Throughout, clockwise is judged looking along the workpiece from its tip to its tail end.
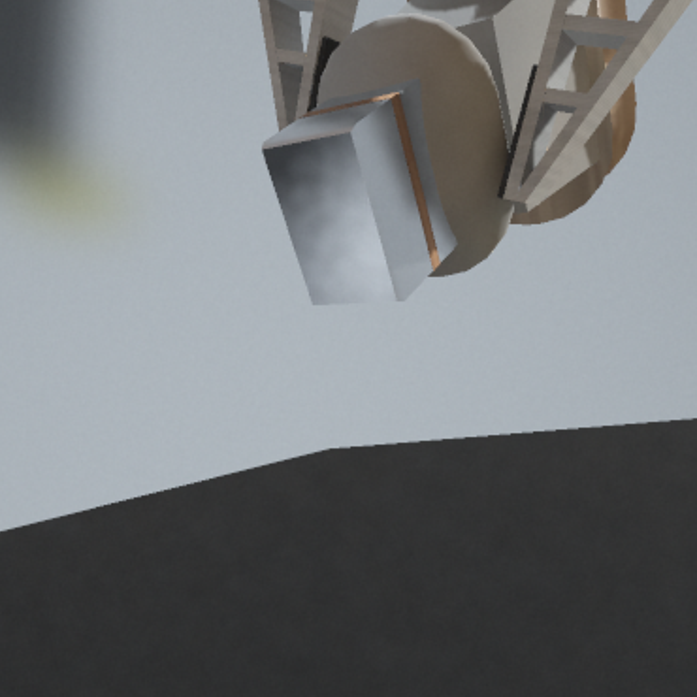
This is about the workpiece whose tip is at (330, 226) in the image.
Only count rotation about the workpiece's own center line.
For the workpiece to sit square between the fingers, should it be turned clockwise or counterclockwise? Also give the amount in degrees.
clockwise, 19°
